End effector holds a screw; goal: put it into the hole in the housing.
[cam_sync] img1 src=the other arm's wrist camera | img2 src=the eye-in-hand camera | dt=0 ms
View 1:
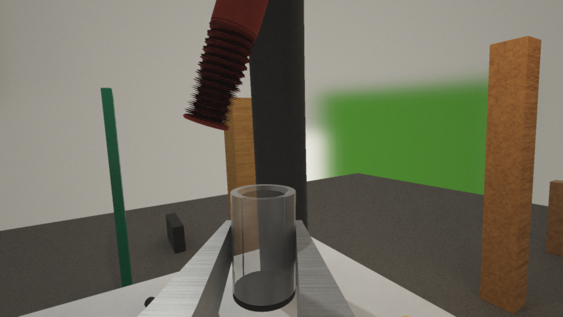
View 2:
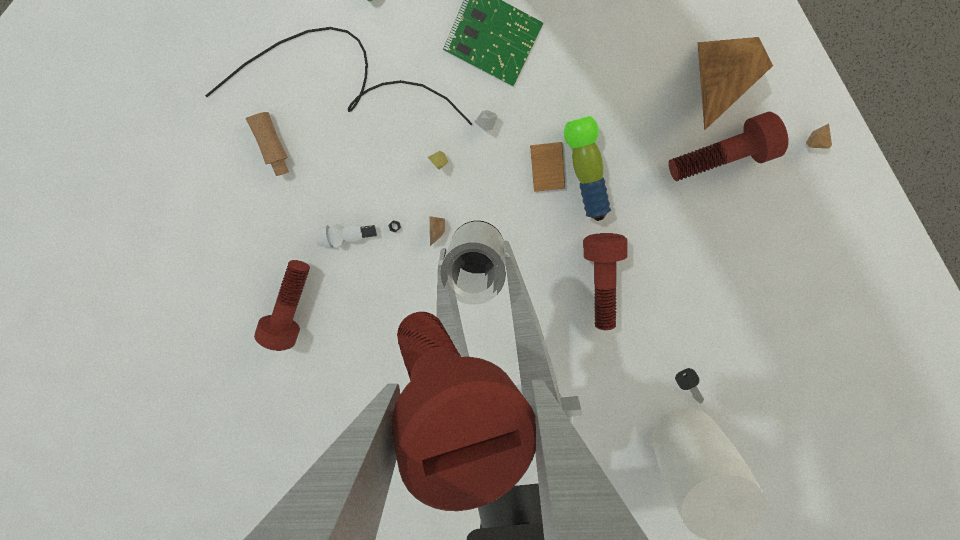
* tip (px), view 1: (205, 123)
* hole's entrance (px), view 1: (263, 191)
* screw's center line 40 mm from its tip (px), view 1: (233, 30)
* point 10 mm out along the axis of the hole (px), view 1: (263, 170)
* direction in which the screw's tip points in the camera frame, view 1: [-0.31, 0.94, 0.10]
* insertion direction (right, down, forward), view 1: [0.00, 0.99, 0.11]
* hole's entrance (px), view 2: (473, 274)
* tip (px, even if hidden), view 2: (419, 332)
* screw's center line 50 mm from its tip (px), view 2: (444, 388)
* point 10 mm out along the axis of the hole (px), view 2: (472, 280)
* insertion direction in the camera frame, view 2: [0.01, -0.29, 0.96]
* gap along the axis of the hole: 32.1 mm
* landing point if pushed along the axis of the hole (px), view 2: (430, 304)
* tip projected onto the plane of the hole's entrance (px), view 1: (208, 197)
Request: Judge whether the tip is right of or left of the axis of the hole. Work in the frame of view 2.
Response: left
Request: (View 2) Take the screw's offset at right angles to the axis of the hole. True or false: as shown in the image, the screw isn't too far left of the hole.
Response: False
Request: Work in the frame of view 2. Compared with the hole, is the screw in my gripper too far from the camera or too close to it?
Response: It's too far from the camera.
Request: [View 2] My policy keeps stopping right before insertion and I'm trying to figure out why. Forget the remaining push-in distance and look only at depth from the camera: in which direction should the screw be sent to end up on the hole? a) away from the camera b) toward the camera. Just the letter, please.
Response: b
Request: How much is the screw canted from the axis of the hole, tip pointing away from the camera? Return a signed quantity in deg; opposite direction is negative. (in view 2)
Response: 8
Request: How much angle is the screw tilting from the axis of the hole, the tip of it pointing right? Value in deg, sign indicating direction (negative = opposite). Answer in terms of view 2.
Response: -17
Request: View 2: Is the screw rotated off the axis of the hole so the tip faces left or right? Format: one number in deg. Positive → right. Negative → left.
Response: -17
